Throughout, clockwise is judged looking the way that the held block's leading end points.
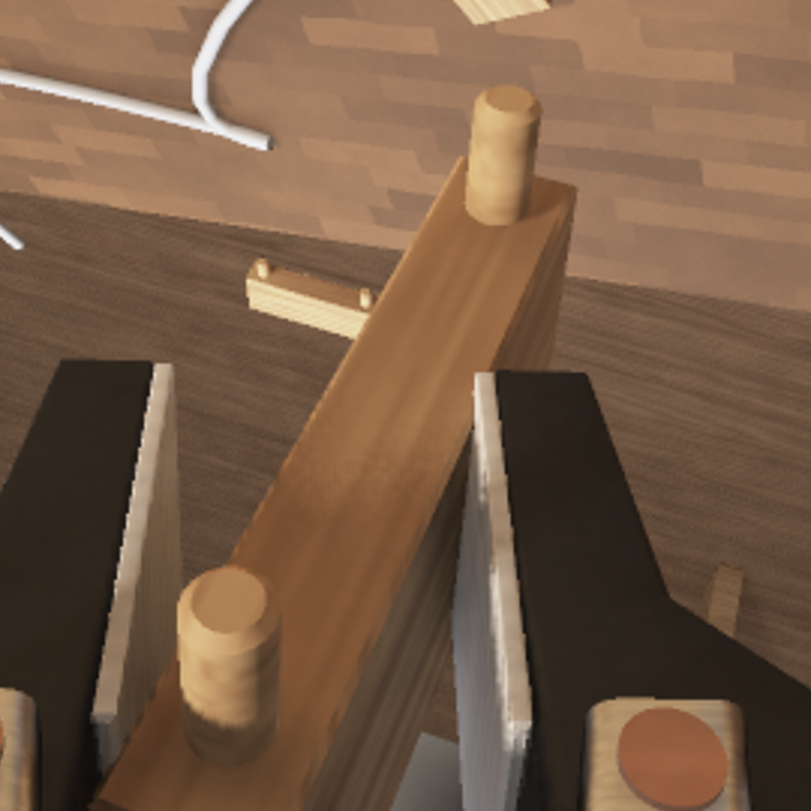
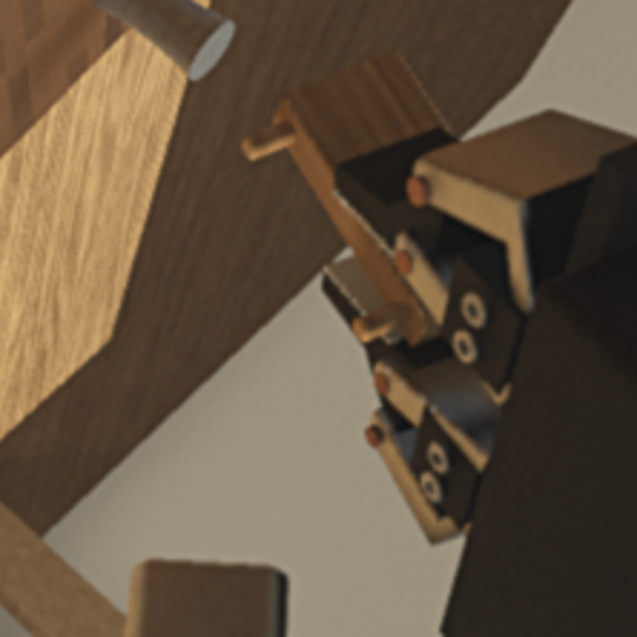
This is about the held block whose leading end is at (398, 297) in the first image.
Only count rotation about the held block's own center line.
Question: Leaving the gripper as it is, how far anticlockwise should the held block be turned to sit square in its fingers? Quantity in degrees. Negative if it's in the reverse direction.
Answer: -21
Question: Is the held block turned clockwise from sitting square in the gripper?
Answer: no
